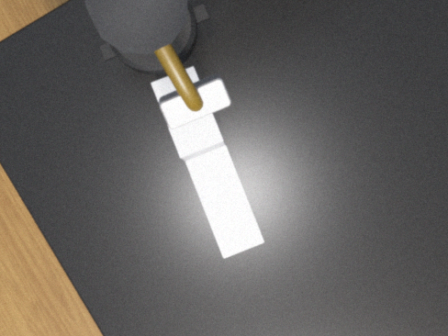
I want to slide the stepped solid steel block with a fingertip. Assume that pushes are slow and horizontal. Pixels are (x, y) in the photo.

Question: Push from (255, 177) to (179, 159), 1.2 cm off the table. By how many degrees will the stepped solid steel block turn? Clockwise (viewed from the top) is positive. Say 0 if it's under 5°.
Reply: 29
